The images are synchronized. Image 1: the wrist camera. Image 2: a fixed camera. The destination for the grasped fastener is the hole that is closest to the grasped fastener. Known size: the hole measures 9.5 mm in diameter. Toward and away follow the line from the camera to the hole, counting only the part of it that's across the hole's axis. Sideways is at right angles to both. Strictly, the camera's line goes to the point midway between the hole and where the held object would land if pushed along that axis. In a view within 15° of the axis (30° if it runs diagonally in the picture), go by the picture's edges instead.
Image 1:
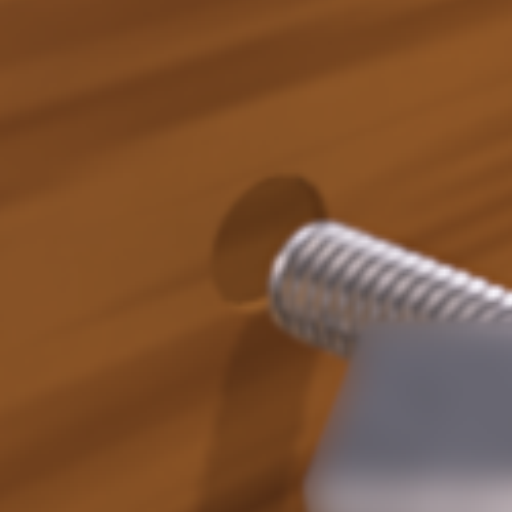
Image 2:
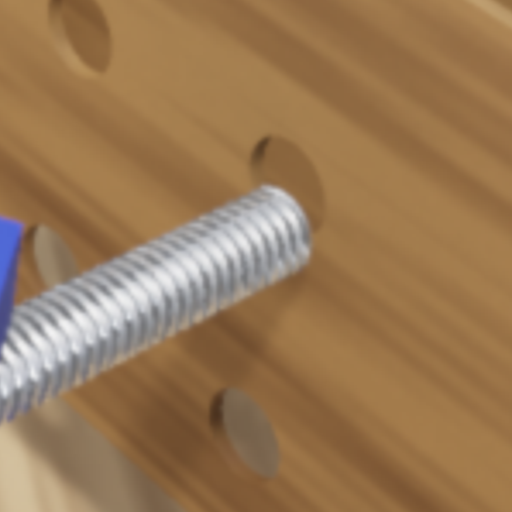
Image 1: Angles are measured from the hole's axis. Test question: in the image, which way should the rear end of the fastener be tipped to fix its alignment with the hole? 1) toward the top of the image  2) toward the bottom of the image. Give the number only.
2
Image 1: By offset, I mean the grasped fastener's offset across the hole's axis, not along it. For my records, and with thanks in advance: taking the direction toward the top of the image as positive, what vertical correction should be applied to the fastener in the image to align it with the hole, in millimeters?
+0.8 mm
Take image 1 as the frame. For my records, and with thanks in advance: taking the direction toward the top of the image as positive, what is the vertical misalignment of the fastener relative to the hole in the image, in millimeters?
-0.8 mm
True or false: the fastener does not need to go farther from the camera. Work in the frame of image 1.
True
